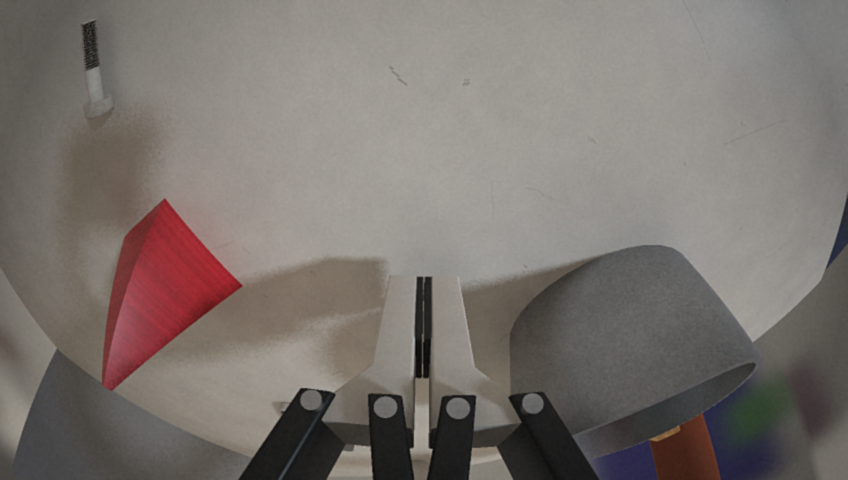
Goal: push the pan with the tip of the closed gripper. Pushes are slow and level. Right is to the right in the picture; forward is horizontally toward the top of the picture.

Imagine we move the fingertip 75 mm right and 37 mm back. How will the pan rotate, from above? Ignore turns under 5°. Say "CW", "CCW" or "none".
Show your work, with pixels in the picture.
The push goes from (423, 302) to (595, 348).
In the picture, it goes mostly right.
The center of mass is at (624, 366). Projected to the push's height, it's at (620, 352).
The push's line passes through the center of mass.
Pushing right, through the center of mass, slides it with almost no turn.
Answer: none
